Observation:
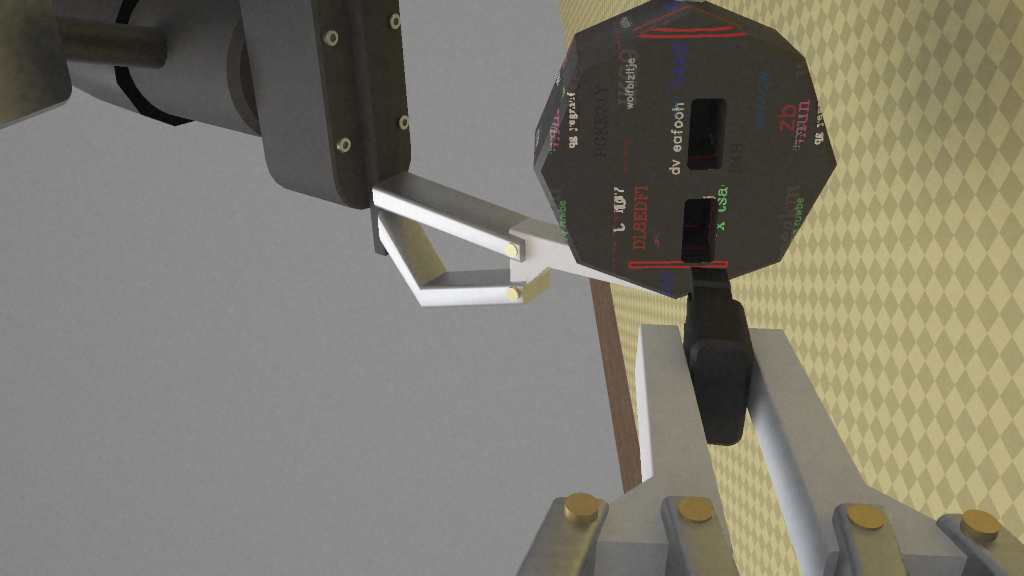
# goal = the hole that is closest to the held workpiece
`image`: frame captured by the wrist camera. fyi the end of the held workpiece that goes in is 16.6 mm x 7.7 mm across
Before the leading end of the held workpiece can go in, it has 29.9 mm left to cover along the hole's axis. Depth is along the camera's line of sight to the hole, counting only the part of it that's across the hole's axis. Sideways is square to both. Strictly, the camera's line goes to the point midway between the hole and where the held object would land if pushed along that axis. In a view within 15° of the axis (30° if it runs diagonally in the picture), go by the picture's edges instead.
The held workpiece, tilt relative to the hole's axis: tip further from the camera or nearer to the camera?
Further
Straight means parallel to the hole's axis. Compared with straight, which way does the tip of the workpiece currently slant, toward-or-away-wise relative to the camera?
Away from the camera
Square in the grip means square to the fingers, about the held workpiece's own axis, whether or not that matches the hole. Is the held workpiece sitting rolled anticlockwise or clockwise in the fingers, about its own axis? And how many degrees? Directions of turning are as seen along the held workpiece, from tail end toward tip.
0°
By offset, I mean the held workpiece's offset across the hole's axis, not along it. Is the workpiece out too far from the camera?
Yes
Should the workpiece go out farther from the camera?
No
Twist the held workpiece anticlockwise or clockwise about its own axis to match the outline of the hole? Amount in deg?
Anticlockwise, 3°
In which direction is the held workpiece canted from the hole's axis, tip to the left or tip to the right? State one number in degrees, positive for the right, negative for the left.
+4
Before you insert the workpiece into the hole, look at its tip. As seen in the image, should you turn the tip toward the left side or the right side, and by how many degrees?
The left side, 4 degrees
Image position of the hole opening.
[699, 231]
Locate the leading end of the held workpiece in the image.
[704, 299]
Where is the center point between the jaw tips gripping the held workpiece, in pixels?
[708, 352]
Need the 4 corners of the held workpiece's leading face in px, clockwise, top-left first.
[690, 266], [727, 269], [718, 332], [683, 329]
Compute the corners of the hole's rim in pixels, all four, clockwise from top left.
[684, 198], [719, 198], [714, 262], [680, 263]
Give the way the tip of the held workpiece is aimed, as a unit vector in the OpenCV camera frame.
[0.15, -0.38, 0.92]
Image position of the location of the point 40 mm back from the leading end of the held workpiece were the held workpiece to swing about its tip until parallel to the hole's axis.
[738, 406]
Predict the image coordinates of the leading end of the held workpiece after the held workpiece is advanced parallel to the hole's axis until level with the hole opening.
[686, 242]
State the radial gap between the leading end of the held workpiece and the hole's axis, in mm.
4.2 mm
